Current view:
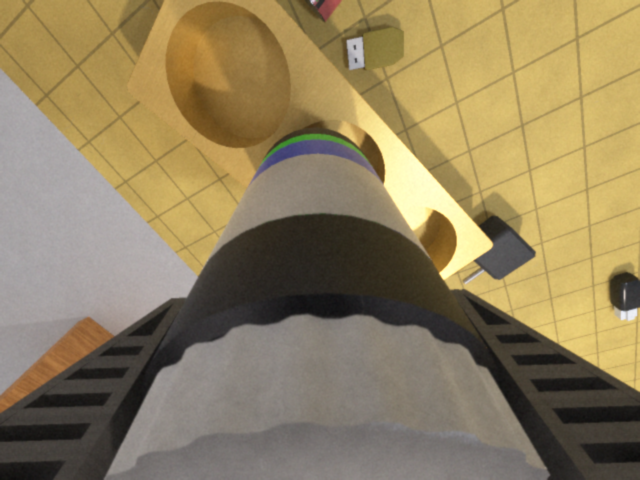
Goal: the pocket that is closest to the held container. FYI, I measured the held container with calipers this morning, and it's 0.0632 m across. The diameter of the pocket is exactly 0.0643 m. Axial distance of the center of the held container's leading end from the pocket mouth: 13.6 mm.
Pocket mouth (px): (331, 178)
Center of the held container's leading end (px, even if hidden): (315, 187)
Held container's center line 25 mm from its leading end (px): (315, 205)
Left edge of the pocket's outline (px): (278, 173)
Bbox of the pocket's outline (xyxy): [278, 120, 385, 225]
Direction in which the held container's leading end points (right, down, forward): [-0.02, -0.54, 0.84]
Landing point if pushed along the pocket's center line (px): (316, 179)
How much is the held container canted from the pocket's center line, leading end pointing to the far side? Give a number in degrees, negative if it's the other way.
-1
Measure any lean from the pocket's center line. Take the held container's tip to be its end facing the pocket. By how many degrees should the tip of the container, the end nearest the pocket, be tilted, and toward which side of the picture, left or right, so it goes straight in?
4° to the right
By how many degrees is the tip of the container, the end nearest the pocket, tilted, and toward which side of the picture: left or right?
4° to the left
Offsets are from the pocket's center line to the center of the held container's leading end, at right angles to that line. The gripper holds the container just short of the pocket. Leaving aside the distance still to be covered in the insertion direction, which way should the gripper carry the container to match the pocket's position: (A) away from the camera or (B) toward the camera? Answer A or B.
B
